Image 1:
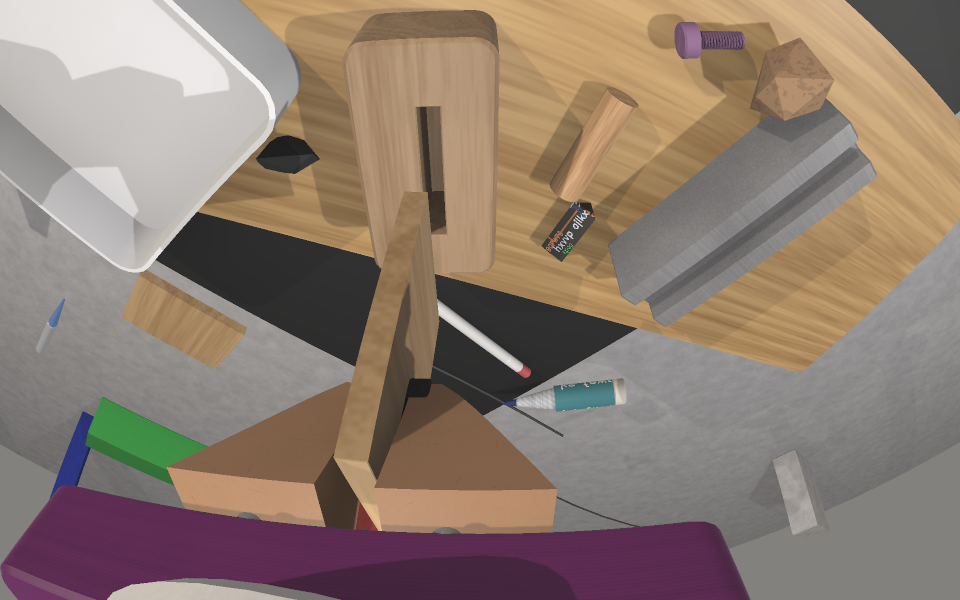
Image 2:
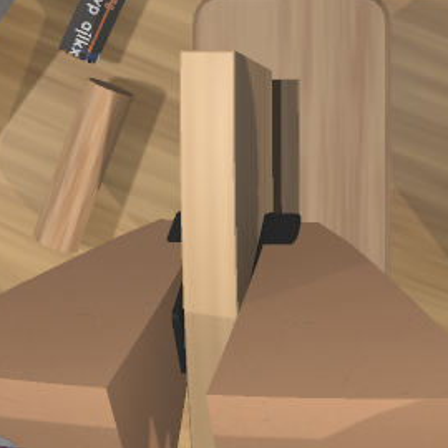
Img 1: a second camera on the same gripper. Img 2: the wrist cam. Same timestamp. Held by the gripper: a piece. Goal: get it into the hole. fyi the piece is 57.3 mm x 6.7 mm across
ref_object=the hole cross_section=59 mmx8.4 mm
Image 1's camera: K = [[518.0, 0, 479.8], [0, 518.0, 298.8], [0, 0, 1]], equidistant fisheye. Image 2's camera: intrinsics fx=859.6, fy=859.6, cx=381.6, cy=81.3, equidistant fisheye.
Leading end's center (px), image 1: (423, 263)
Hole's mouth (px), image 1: (432, 176)
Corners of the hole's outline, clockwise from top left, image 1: (416, 107), (439, 107), (446, 235), (426, 235)
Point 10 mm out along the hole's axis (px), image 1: (430, 191)
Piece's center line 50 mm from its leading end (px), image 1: (396, 399)
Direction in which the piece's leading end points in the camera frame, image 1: [0.07, -0.75, 0.66]
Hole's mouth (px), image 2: (282, 190)
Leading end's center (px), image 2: (257, 205)
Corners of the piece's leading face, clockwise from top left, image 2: (240, 71), (272, 71), (275, 334), (244, 334)
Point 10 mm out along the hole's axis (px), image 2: (278, 195)
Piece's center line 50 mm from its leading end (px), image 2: (234, 244)
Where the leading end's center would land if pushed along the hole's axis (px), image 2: (281, 179)
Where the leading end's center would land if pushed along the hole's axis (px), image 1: (433, 182)

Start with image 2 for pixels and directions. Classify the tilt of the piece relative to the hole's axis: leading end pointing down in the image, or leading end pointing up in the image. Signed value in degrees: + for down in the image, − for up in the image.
1.5

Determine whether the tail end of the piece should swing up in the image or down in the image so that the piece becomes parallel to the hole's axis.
Down

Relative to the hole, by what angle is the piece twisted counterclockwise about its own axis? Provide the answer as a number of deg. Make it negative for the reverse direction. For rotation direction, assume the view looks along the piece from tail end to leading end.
0.0

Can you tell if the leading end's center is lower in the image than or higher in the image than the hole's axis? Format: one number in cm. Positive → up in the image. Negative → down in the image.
0.29

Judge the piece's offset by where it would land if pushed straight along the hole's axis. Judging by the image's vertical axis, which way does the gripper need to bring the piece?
Down

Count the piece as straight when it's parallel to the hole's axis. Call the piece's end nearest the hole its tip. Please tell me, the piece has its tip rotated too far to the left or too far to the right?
Too far to the left.

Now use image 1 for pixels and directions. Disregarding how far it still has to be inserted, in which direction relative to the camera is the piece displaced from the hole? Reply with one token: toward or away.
away

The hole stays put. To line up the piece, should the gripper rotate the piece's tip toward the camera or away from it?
Rotate the tip 2.1° away from the camera.

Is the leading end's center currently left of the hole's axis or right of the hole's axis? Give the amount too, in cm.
Right, 0.07 cm
